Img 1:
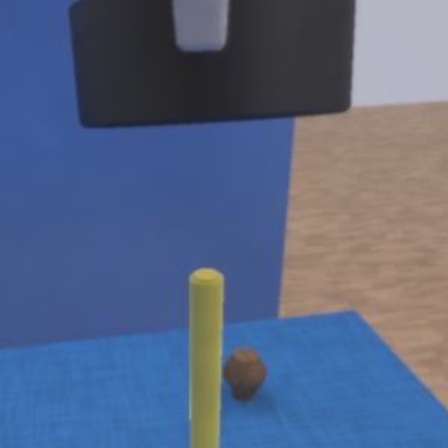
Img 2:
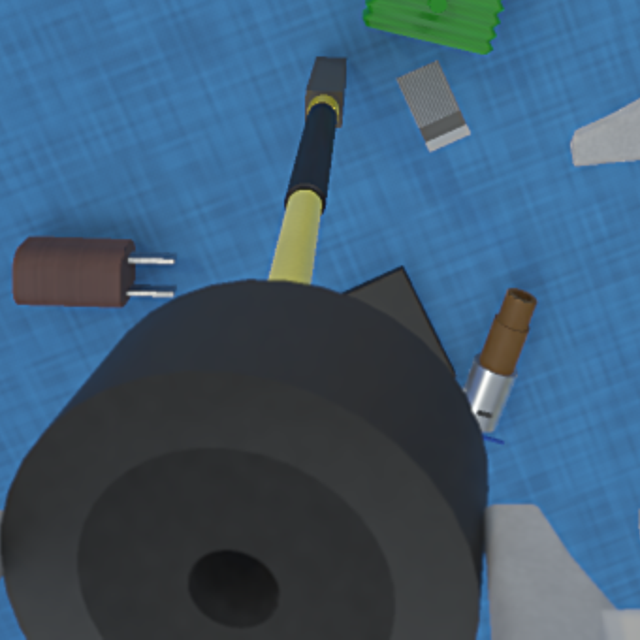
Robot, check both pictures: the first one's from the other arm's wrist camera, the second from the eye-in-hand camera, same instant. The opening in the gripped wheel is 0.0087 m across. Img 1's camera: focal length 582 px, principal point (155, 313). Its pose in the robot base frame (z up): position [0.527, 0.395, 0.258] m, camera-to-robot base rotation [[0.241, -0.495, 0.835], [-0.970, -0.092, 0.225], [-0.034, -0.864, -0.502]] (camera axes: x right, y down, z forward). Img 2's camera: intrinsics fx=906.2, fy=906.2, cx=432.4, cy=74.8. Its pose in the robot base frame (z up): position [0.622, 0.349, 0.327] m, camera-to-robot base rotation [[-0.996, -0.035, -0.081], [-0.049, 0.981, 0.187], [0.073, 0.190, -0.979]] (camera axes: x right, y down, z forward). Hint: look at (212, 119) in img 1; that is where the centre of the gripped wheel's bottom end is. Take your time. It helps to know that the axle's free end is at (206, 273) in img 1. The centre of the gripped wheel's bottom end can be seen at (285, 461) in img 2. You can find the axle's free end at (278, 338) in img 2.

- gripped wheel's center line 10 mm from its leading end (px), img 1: (210, 56)
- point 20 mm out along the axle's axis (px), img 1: (207, 177)
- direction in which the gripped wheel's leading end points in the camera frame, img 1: [0.06, 0.94, 0.33]
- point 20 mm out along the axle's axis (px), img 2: (263, 415)
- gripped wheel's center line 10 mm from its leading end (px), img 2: (258, 528)
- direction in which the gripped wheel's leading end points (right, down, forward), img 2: [0.11, -0.25, 0.96]
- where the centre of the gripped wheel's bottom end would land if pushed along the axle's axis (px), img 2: (303, 330)
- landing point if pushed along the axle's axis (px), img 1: (209, 282)
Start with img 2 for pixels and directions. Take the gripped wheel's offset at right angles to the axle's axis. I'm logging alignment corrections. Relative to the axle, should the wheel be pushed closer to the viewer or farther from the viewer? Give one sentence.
It should be pushed farther from the viewer.
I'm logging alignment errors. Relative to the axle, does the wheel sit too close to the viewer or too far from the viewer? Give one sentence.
It sits too close to the viewer.
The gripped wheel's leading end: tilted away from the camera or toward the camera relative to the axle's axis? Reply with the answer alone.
toward
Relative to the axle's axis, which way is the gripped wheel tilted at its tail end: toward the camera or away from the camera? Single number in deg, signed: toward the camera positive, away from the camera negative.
-5
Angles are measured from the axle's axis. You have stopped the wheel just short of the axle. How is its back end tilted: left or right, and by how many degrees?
Left, 10°
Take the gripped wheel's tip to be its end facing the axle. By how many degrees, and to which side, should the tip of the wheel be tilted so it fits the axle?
10° to the left
